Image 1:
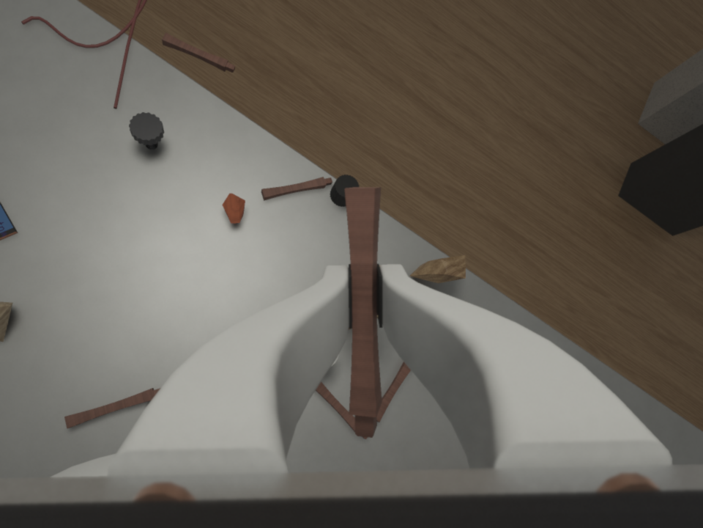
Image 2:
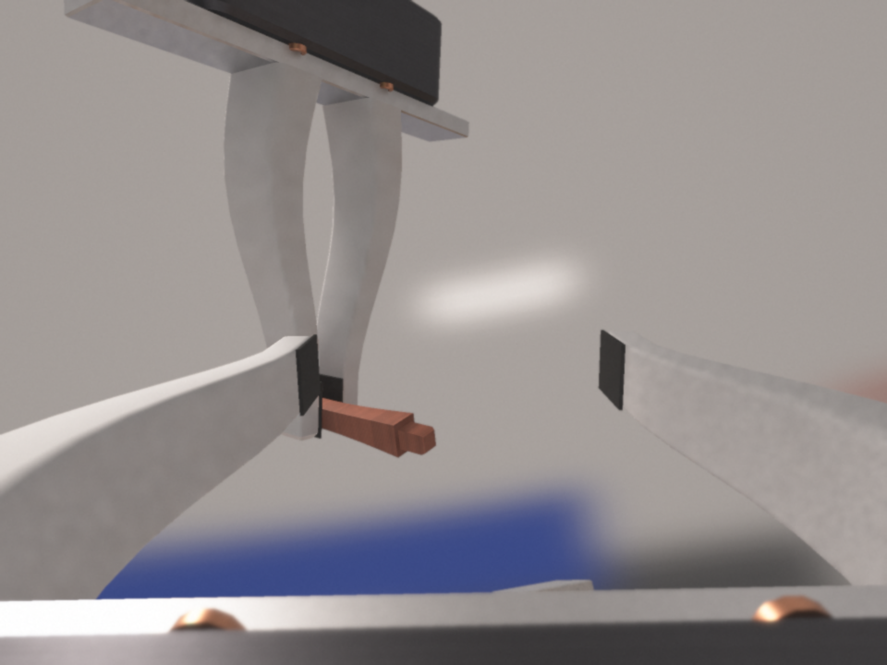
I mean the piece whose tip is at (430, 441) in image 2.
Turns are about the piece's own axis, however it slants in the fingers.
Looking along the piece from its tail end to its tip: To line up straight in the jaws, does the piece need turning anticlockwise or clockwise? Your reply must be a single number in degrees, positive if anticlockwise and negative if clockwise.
+14

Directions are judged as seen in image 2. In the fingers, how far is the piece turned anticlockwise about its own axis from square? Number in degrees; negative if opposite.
+14

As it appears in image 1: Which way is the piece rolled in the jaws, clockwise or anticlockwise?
clockwise

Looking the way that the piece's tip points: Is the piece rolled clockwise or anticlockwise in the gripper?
clockwise
